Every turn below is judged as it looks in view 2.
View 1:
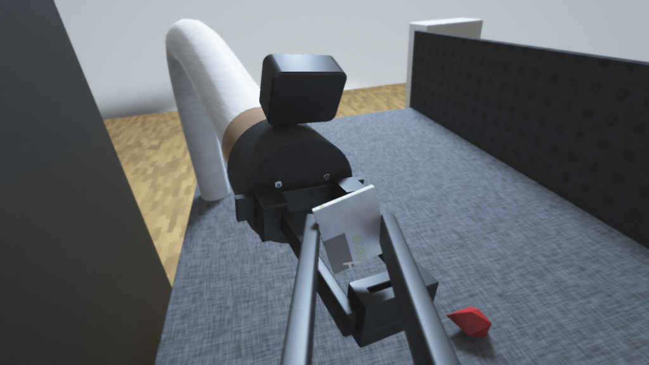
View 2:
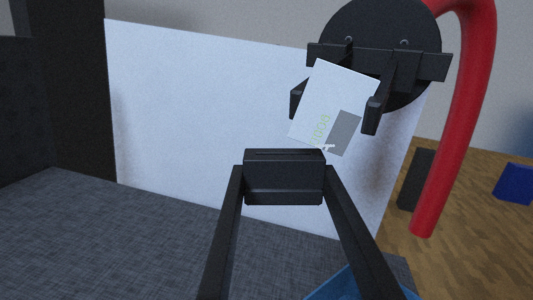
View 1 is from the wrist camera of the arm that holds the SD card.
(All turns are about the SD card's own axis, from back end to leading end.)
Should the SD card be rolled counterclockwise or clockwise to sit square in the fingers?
clockwise
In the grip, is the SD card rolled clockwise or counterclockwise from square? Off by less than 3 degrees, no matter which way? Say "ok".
counterclockwise
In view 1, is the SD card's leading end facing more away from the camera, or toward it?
away
